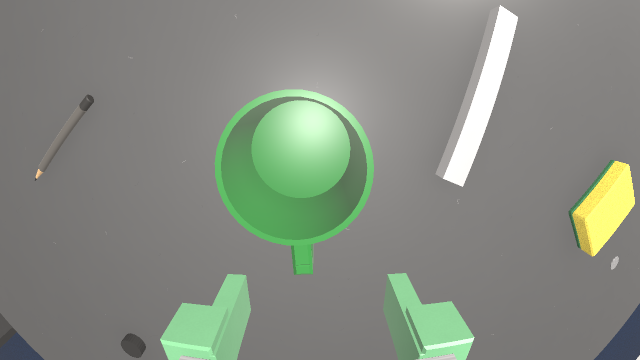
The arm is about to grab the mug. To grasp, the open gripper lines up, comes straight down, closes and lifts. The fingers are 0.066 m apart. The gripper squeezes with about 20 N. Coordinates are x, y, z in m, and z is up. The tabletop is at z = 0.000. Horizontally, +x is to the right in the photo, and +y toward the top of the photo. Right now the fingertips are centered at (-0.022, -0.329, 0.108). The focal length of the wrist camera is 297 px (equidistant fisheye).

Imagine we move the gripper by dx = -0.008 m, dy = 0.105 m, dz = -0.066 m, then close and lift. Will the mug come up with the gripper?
No.
